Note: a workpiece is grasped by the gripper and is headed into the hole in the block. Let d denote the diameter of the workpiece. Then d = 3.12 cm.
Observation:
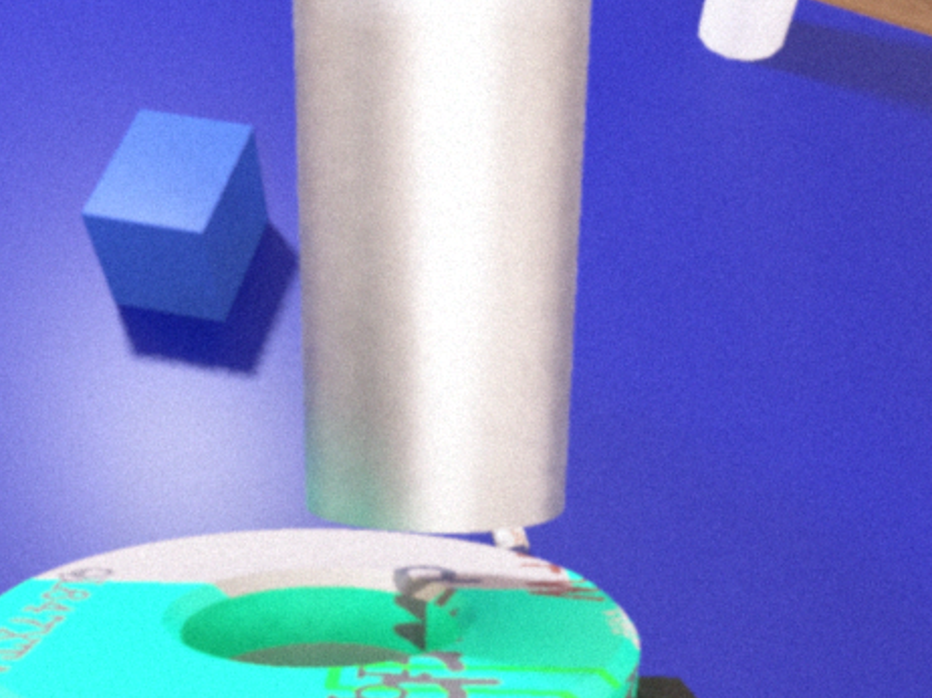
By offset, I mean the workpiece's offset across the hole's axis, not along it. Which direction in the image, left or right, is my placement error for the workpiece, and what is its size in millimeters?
Right, 14 mm

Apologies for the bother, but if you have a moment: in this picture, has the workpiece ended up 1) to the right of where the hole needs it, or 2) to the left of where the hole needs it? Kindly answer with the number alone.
1

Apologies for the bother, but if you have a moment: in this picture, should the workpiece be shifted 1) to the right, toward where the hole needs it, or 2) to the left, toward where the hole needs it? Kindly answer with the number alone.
2

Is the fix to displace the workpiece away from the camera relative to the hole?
No

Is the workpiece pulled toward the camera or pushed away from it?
pushed

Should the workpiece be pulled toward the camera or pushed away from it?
pulled
